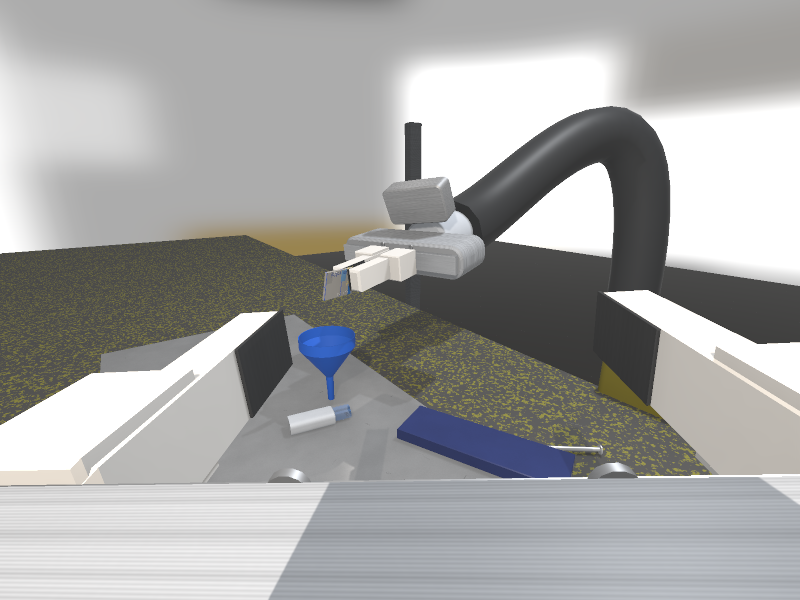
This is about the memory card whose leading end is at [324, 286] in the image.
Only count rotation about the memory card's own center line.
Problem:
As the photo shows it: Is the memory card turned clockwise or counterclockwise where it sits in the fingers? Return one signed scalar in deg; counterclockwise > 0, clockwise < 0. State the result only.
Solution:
-12
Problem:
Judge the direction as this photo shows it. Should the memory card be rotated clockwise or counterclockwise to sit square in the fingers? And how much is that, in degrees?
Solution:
Counterclockwise, 12°
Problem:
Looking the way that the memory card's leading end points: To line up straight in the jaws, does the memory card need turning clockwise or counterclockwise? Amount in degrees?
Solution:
Clockwise, 12°
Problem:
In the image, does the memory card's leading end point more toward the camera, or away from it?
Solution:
Toward
